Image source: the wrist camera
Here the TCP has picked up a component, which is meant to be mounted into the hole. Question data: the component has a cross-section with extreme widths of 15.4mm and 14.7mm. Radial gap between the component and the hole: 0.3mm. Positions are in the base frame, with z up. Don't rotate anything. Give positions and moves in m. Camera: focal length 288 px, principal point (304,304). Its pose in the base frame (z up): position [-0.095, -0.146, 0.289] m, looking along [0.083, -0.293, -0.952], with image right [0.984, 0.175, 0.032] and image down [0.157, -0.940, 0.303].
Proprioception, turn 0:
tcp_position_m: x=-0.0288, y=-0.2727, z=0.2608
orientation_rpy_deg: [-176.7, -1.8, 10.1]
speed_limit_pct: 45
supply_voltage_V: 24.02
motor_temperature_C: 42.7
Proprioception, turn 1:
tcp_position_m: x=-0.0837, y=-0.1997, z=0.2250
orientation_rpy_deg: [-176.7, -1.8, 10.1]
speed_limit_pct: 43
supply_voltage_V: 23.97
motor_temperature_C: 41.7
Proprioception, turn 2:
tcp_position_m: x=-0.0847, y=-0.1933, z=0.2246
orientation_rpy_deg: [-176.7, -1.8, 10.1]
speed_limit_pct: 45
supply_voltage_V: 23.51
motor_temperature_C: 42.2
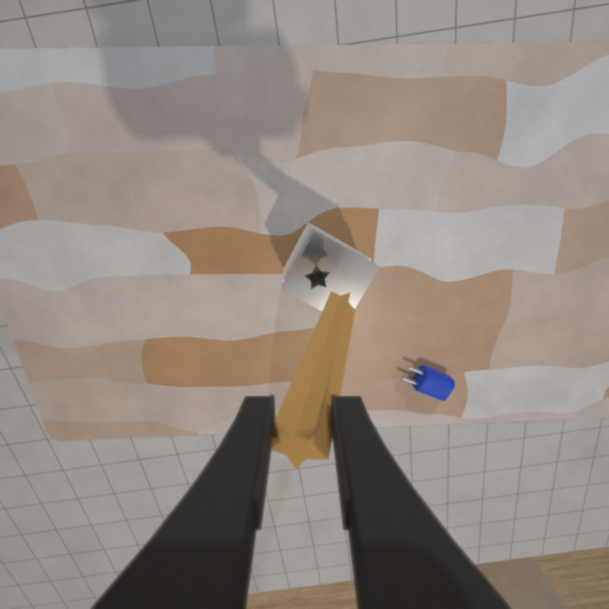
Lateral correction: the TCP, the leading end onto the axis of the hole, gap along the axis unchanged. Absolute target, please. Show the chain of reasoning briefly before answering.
Now at x=-0.0847, y=-0.1933, z=0.2246
Move by x=-0.0090, y=0.0024, z=0.0000
x: -0.0847 - 0.0090 = -0.0937
y: -0.1933 + 0.0024 = -0.1909
z: 0.2246 + 0.0000 = 0.2246
Answer: x=-0.0937, y=-0.1909, z=0.2246
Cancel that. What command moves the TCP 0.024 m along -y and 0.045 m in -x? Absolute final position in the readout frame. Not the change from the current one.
x=-0.1297, y=-0.2173, z=0.2246
